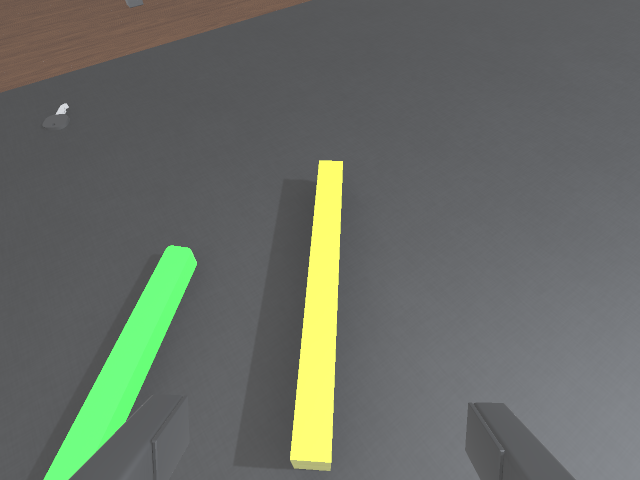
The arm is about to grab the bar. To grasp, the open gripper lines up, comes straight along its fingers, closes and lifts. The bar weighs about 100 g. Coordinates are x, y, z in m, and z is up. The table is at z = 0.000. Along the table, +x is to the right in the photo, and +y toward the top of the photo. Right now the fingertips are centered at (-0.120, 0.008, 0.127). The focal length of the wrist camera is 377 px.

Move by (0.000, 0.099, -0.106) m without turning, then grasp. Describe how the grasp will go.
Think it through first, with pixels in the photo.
Open fingertips: (270, 287) and (376, 289)
Their height above the table: 0.020 m
Way in: clear.
The fingers overlap it by 0.019 m from their tips.
Width at the pads: 0.018 m
Once gripped, the pads press on it head-on.
Weight: about 100 g
Center of mass: (323, 283)
The pads can hold that.
Answer: It's held firmly, and lifts cleanly.

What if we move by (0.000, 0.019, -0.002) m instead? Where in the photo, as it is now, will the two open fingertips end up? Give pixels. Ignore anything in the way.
(205, 344) and (447, 349)

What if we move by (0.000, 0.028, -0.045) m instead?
(238, 368) and (413, 372)

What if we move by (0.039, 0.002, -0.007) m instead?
(350, 415) and (611, 421)

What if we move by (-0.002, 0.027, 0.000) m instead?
(202, 315) and (436, 319)
